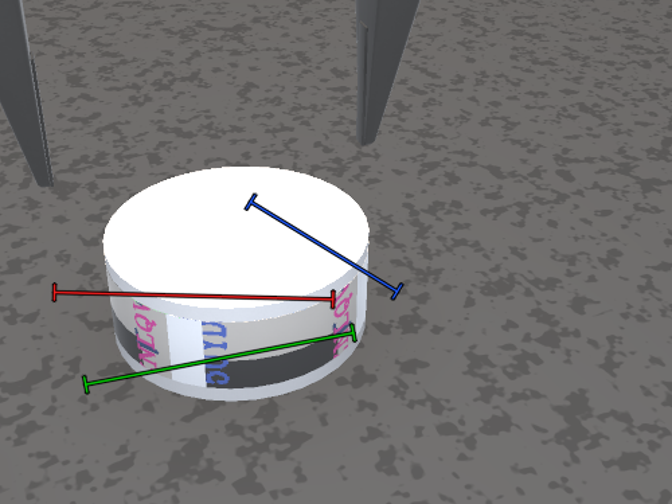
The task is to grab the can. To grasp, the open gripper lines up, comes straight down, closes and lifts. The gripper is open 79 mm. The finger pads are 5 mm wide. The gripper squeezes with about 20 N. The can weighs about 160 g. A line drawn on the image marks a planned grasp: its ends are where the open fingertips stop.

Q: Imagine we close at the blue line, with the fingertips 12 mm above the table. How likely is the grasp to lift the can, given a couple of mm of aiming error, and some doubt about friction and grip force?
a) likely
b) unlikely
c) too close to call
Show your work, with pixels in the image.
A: Open fingertips: (250, 201) and (397, 291)
Way in: clear.
The fingers overlap it by 23 mm from their tips.
They meet a corner or a slope.
That's too steep for friction to hold.
Answer: b
